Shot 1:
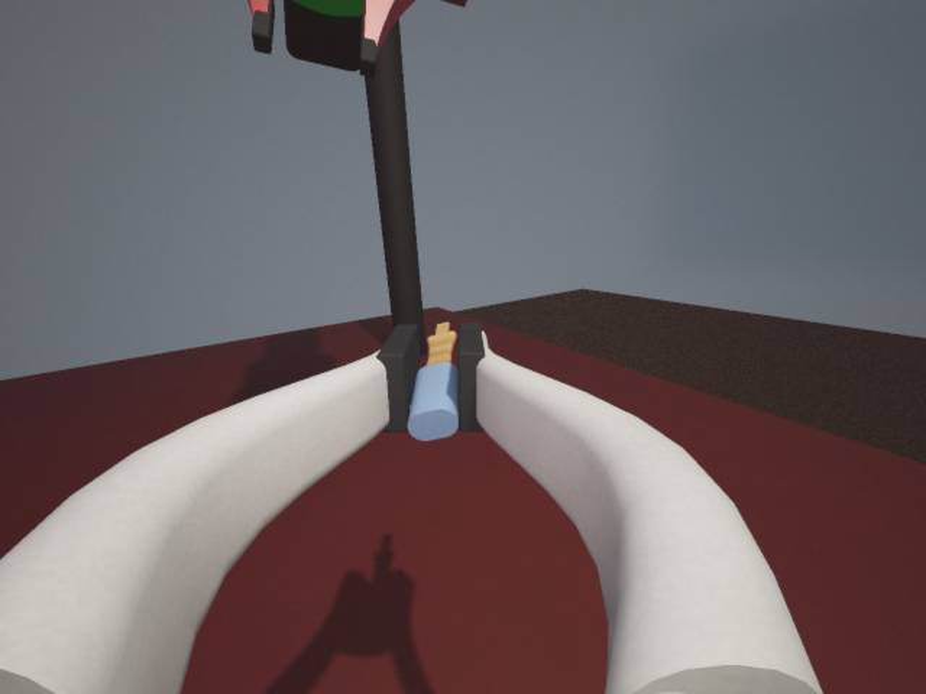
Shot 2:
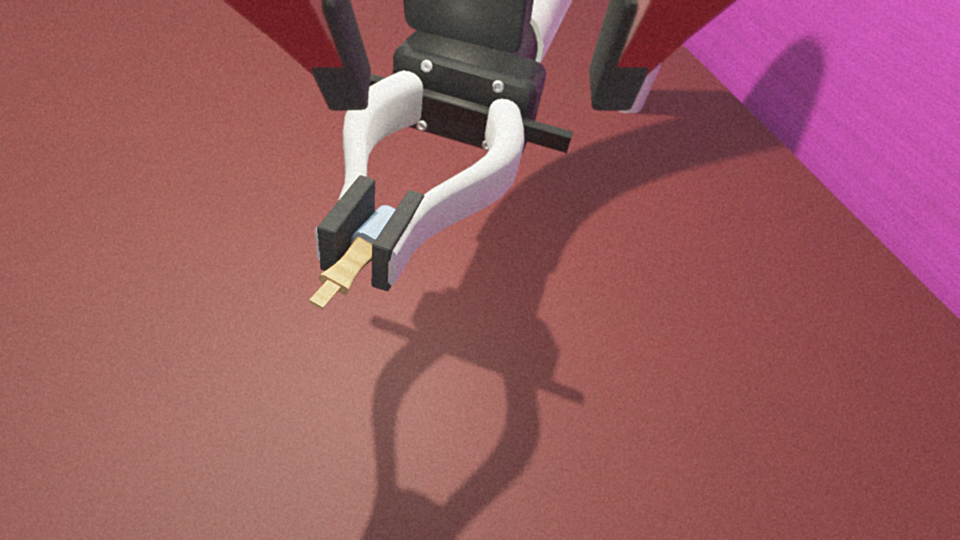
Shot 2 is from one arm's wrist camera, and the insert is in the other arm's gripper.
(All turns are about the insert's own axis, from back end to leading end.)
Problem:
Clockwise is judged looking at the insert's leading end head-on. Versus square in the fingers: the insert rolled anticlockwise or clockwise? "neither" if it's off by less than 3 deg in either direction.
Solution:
Clockwise
